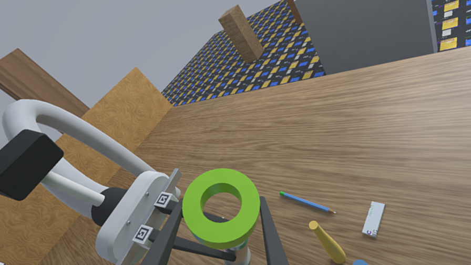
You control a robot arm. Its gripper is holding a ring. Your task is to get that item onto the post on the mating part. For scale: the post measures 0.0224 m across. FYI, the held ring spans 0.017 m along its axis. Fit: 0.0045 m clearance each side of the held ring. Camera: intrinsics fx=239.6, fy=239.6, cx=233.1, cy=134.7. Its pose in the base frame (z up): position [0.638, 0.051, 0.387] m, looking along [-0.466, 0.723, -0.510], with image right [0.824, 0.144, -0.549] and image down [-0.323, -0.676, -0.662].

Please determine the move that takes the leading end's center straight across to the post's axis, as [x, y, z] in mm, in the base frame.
[8.4, -10.1, -6.9]
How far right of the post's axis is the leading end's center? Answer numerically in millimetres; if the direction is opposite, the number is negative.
-7.5
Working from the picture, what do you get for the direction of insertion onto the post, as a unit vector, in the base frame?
[-0.54, 0.13, -0.83]
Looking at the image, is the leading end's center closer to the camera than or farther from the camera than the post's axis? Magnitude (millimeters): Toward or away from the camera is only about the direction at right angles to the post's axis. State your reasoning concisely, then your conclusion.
Leading end at [222, 210], post at [235, 235]
Gap along the axis ≈ 25.8 mm
Pushed straight on, it lands at [224, 222]
Its miss has a component of 15.0 px farther from the camera
Scale that way ≈ 1.17 px/mm
Offset = 15.0 / 1.17 = 12.8 mm
Answer: Farther, 12.8 mm
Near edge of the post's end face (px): [236, 247]
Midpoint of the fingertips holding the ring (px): [222, 199]
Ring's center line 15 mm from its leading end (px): [221, 202]
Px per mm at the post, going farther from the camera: 1.2
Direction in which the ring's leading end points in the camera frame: [0.04, 0.63, 0.77]
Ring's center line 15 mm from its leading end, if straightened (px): [221, 202]
